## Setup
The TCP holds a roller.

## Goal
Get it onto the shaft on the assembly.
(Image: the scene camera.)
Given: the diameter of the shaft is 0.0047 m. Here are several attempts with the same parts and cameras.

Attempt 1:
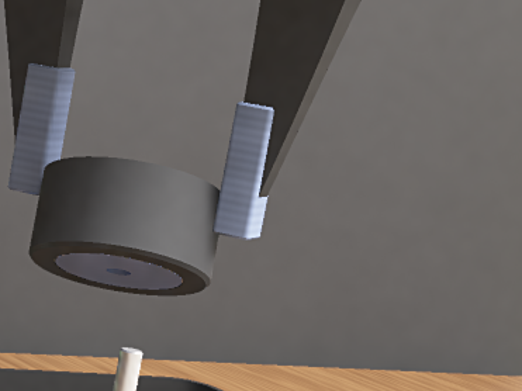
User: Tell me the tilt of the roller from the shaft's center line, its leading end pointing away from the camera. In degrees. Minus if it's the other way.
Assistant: -21

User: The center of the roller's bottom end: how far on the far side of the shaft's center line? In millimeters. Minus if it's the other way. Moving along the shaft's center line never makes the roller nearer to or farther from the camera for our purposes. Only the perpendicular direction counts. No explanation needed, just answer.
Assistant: 1

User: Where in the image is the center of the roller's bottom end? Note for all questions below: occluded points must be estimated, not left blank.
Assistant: [118, 271]

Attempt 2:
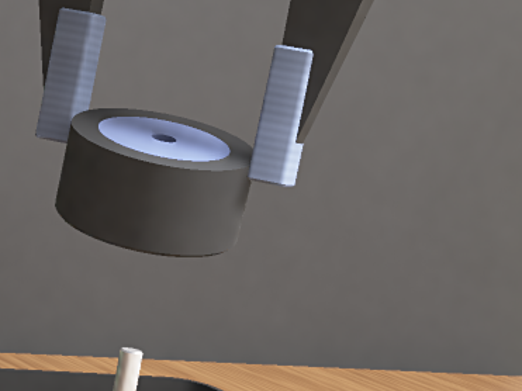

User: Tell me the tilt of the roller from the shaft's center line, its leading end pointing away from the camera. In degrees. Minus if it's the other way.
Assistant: 11

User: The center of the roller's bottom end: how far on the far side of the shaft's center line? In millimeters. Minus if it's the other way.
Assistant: 1

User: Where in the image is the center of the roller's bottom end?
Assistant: [145, 224]
